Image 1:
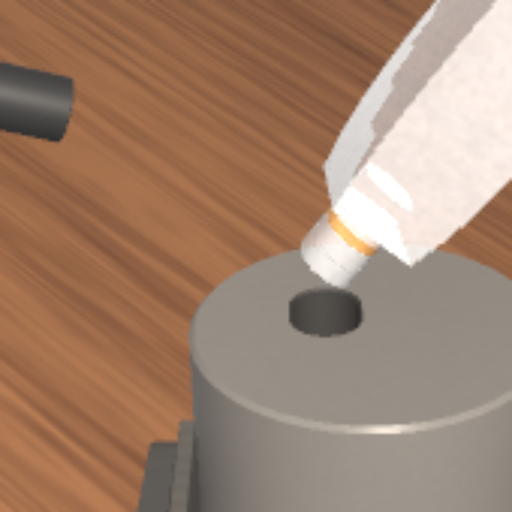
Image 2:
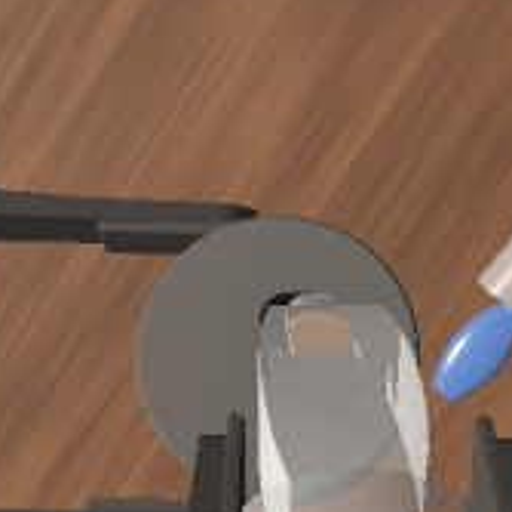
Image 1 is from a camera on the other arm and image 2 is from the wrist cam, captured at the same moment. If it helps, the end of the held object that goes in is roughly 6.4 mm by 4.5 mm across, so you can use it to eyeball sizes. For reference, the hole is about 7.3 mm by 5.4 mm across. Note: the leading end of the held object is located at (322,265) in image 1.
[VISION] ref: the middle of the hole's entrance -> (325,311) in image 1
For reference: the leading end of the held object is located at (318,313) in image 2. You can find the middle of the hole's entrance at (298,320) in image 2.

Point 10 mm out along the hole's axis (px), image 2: (295,300)
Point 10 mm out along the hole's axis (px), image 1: (324,198)
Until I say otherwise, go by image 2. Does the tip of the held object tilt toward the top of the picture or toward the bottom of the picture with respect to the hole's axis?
Up
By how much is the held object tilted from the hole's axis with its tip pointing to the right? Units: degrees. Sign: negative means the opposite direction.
-5
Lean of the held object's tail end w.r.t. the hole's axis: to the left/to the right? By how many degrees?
Right, 5 degrees
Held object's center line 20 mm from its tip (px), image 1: (484,72)
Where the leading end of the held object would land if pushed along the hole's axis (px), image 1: (322,298)
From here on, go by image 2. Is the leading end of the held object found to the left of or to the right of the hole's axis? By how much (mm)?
Right, 2.0 mm
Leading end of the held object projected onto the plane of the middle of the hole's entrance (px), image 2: (318,319)
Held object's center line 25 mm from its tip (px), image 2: (344,459)
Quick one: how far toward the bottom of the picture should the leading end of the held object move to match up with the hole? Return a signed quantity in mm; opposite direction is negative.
+0.1
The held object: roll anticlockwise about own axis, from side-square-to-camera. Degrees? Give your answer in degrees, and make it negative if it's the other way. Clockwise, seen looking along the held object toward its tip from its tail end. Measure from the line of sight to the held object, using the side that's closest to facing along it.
-11
